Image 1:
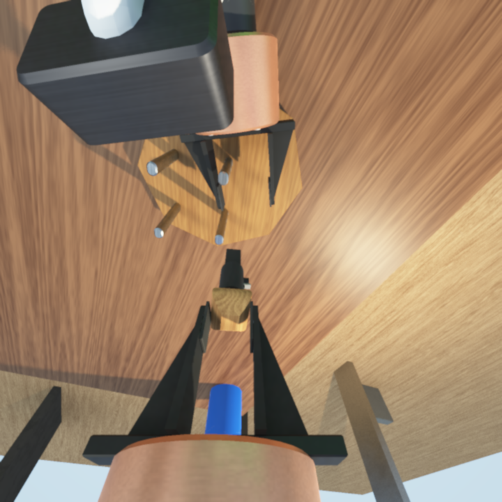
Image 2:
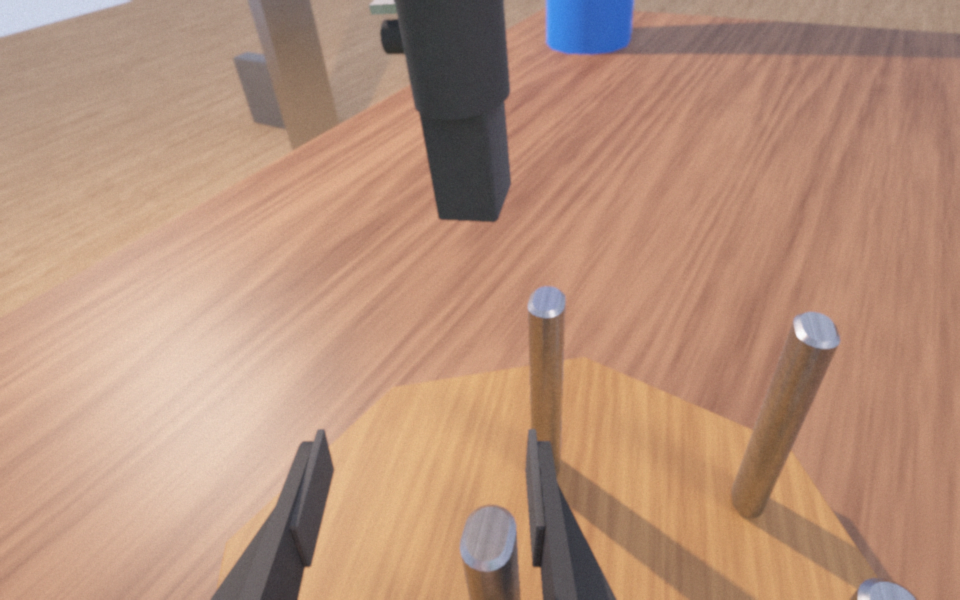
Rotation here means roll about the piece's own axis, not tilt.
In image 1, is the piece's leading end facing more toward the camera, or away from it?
away

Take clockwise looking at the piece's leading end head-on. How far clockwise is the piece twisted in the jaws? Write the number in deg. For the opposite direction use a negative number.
-7
